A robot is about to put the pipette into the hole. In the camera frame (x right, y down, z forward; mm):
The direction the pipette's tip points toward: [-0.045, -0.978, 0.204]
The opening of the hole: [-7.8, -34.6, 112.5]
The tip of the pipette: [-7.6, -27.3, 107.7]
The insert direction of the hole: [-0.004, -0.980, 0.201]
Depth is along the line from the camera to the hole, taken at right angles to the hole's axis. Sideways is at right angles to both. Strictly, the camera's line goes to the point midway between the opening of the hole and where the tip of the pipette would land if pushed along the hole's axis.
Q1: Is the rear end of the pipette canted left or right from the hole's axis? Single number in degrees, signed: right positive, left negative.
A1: +2.3
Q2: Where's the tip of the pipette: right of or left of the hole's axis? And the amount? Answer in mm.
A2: Left, 0.1 mm
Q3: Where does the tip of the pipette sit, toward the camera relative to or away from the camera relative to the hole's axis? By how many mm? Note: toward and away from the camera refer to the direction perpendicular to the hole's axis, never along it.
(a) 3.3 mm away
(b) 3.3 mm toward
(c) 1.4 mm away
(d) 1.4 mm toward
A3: b
